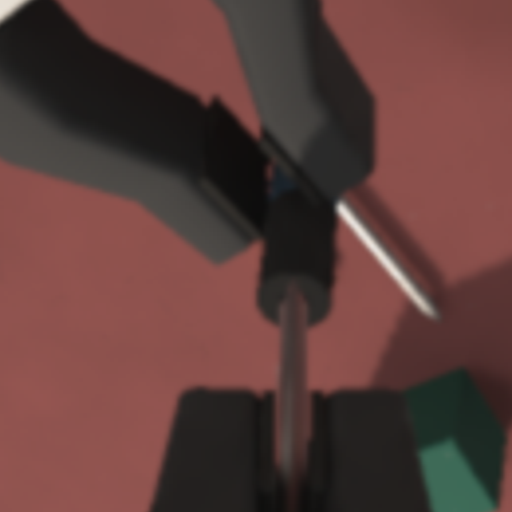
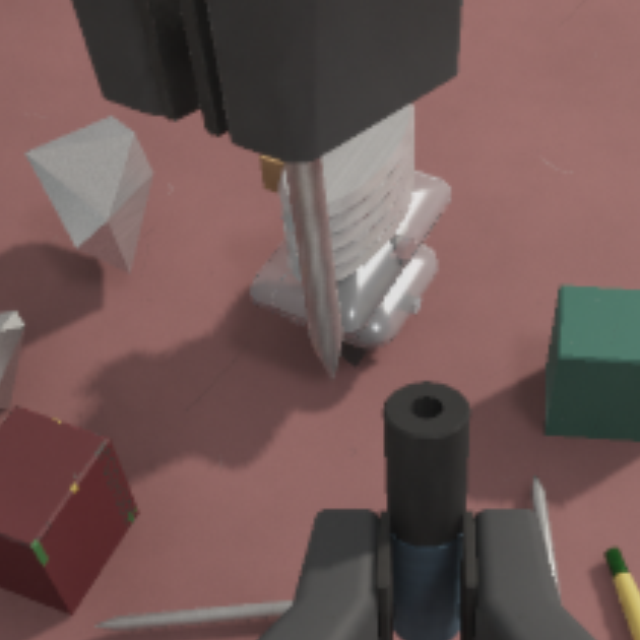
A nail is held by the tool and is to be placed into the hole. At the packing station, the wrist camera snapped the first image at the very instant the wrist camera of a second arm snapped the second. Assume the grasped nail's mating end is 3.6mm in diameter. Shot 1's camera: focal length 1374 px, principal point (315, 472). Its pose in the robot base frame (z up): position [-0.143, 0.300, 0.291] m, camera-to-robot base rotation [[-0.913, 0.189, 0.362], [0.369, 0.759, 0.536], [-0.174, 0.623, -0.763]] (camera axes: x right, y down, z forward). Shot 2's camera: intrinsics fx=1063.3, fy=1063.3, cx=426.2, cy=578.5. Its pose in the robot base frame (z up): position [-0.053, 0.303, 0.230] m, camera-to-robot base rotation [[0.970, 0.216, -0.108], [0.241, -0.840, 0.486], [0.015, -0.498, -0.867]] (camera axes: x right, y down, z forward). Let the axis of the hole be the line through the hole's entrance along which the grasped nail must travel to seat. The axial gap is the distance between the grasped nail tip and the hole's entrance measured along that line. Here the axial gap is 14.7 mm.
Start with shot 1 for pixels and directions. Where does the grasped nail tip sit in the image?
(293, 281)
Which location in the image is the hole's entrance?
(293, 302)
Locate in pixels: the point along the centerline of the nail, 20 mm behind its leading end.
(292, 387)
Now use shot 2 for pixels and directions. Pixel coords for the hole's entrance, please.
(426, 407)
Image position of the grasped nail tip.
(332, 377)
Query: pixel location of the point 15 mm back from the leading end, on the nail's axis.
(315, 256)
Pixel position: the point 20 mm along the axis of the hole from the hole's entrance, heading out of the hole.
(426, 273)
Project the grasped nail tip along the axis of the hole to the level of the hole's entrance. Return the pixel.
(340, 473)
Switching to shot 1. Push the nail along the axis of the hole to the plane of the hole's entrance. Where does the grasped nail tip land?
(300, 213)
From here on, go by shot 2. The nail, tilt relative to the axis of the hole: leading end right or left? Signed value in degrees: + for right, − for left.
2
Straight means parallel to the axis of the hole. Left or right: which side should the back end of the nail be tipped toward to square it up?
Right
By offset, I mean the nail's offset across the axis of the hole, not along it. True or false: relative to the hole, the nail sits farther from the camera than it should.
False
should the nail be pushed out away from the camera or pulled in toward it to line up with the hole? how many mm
pushed out away from the camera, 11.7 mm
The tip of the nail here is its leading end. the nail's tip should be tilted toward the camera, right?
no
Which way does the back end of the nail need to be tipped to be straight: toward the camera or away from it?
The back end needs to be tipped toward the camera.
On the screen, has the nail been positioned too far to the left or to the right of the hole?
It has been positioned too far to the left.
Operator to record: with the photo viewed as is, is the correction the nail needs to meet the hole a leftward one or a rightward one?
Rightward
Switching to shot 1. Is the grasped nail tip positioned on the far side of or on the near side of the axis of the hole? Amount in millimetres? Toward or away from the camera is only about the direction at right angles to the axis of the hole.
near side, 16.1 mm
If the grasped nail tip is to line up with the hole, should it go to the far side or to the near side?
far side
